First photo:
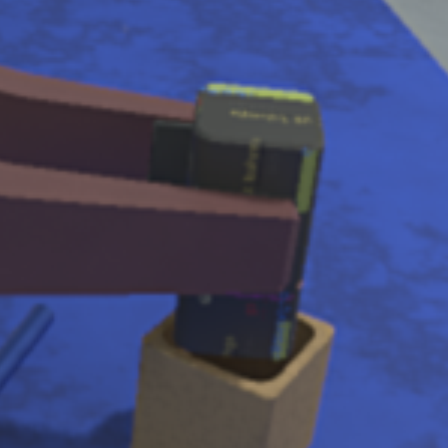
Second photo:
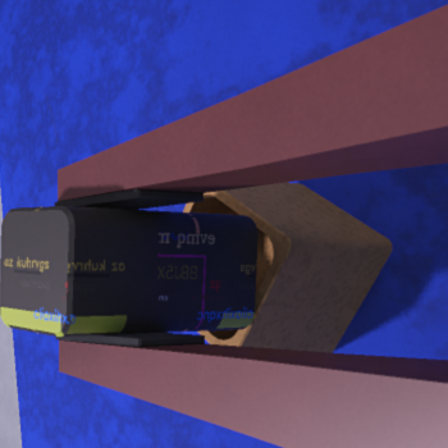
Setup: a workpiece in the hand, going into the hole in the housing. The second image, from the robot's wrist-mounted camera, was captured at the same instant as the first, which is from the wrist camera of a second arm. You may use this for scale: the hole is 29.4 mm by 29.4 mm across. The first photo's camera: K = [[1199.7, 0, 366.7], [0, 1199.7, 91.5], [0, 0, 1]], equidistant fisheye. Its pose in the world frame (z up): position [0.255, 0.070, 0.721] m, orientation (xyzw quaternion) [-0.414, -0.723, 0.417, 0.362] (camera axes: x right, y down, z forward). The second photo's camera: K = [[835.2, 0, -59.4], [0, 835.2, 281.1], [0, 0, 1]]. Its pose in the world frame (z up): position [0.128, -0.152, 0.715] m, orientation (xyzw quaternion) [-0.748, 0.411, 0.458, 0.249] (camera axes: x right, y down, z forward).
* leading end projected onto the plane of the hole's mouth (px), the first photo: (231, 330)
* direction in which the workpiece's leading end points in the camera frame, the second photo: [0.88, 0.00, 0.48]
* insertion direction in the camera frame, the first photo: [-0.18, 0.90, 0.39]
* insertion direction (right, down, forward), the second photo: [0.89, 0.00, 0.46]
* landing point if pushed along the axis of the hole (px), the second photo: (220, 271)
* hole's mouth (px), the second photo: (214, 266)

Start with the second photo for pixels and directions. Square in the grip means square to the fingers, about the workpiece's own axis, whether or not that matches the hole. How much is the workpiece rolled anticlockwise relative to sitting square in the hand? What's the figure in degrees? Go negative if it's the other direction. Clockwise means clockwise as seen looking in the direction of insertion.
-4

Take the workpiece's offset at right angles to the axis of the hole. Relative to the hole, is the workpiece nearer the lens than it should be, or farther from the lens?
Nearer

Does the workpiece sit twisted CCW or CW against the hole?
It sits twisted 30° CCW.

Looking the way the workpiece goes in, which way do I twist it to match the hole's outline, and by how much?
Clockwise, 30°
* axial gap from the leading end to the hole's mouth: 1.9 mm
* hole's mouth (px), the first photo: (240, 333)
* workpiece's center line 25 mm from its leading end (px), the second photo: (135, 270)
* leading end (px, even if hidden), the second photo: (214, 271)
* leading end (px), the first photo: (232, 323)
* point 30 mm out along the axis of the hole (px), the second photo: (117, 265)
